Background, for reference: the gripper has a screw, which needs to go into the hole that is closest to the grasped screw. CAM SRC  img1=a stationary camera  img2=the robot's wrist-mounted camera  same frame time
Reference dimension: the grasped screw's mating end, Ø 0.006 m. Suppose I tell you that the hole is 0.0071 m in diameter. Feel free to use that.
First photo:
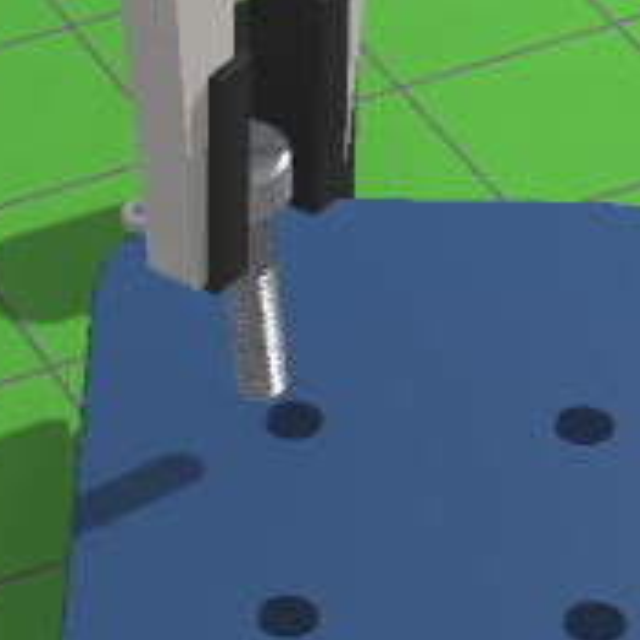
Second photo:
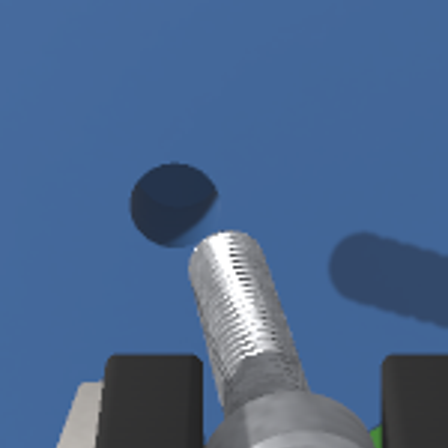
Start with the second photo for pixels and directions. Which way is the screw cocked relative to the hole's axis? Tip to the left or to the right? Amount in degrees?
8 deg left

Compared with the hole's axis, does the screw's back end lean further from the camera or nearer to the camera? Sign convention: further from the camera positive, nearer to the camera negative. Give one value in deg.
0

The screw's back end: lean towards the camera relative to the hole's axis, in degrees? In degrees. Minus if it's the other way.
0

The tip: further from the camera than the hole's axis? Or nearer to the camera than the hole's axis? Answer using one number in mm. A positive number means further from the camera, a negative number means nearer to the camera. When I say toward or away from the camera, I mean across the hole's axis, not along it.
1.4
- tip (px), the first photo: [261, 384]
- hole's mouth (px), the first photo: [293, 420]
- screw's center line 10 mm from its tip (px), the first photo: [255, 321]
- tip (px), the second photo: [226, 265]
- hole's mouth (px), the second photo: [175, 205]
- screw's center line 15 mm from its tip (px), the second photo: [254, 360]
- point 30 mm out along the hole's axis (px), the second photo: [160, 395]
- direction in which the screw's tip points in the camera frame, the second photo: [-0.14, -0.21, 0.97]
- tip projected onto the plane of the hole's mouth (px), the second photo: [227, 224]
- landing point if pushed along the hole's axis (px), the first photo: [261, 433]
